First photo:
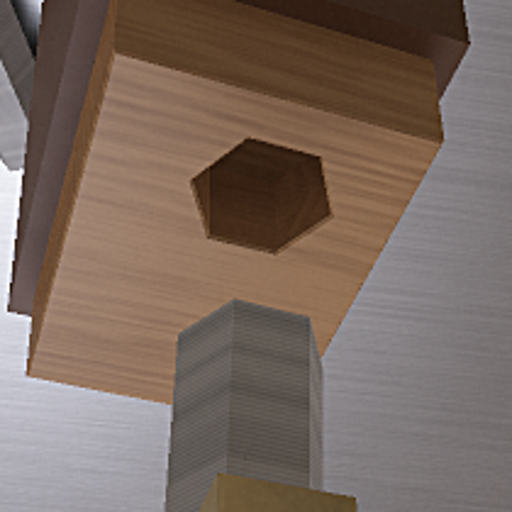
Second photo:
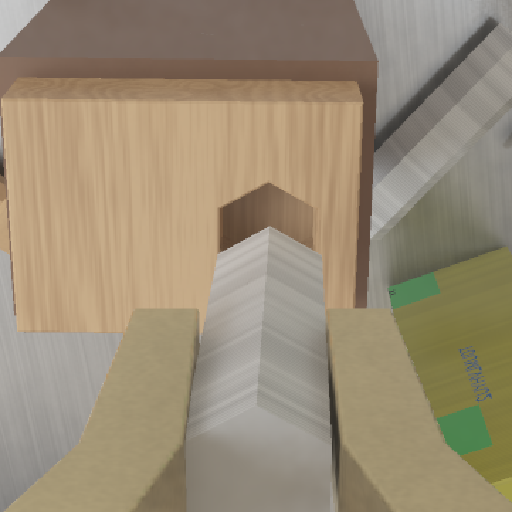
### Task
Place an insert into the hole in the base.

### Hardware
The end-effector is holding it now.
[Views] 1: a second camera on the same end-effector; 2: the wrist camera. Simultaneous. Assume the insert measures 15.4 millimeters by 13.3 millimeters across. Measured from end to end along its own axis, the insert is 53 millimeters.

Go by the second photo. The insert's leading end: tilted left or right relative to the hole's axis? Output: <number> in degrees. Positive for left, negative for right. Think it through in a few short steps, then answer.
Leading end at (269, 283)
50 mm back along its center line: (257, 467)
If it were straight, that would be at (272, 486)
The difference has a component of 14.9 px left
At about 10.92 px/mm, that's 14.9 / 10.92 = 1.4 mm
Its tail end leans asin(1.4 / 50) = 2° that way, so its leading end points right
So: -2
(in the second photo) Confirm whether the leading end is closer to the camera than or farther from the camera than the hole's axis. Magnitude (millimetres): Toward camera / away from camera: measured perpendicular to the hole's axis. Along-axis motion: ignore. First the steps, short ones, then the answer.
The second photo: leading end at (269, 283), hole at (268, 236)
The first photo: leading end at (251, 351), hole at (263, 199)
Let g be the gap along the axis, d the offset away from the second photo's camera, and s the offset to the right in the second photo
s ≈ 0.1 mm
In the second photo it looks 6.0 mm out along the axis: 0.34 g + 0.94 d = 6.0
In the first photo it looks 14.6 mm out along the axis: 0.66 g + 0.24 d - 0.71 s = 14.6
Solving: g = 22.9 mm, d = -1.9 mm
So: 1.9 mm closer
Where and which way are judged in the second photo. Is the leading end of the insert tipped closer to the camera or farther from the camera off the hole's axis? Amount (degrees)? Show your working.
If it were straight, the insert would be seen about 22° from end-on
It's seen about 20° from end-on
Its tail end leans 22 - 20 = 2° closer to the camera, so its leading end points farther from the camera
So: 2° farther
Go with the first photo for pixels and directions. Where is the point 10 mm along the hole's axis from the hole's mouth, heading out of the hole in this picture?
(265, 264)
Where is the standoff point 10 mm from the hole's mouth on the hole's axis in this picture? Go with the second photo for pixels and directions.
(268, 260)
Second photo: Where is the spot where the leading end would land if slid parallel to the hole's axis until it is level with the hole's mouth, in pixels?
(268, 224)
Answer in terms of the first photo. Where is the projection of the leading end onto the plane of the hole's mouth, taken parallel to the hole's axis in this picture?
(247, 194)
